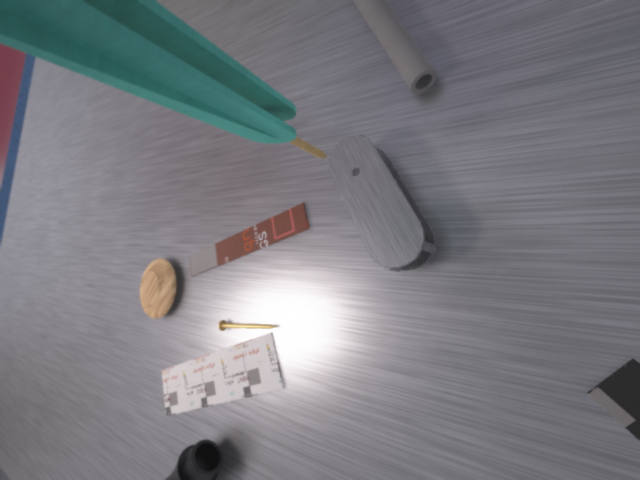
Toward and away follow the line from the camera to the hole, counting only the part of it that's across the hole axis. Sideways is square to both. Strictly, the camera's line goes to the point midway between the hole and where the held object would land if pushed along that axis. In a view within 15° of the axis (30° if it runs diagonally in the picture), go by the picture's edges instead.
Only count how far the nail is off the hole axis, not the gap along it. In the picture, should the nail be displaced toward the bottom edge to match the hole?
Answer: No
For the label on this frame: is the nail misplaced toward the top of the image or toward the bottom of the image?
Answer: Bottom
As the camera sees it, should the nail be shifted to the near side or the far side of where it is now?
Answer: the near side
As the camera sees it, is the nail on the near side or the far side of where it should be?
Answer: the far side
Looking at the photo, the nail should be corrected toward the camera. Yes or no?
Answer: Yes
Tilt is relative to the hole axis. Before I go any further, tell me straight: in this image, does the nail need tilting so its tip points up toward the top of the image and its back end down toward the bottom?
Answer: No
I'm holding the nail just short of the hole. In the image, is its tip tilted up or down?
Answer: Up
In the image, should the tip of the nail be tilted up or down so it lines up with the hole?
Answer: down
